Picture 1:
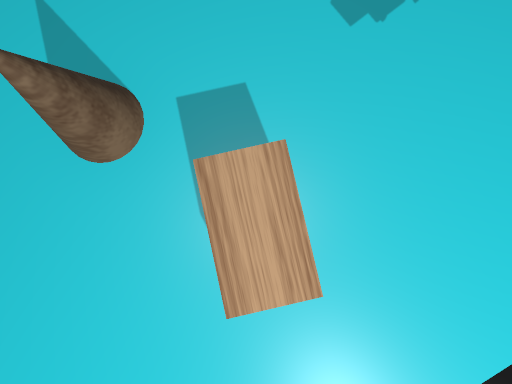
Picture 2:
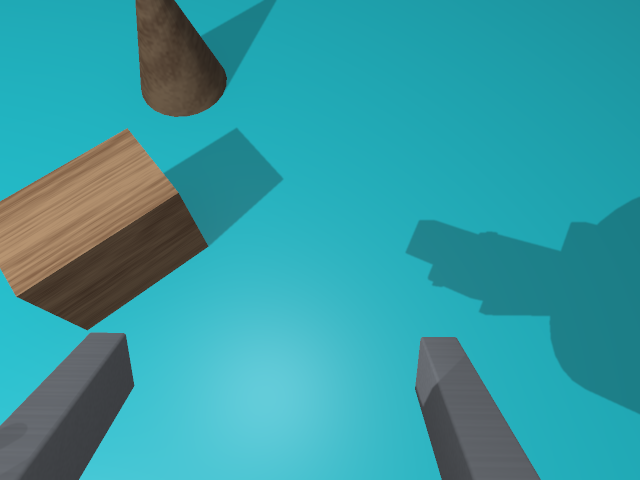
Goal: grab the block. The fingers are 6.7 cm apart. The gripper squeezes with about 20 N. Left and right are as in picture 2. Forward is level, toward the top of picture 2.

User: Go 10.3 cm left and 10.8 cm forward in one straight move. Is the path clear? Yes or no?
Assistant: Yes
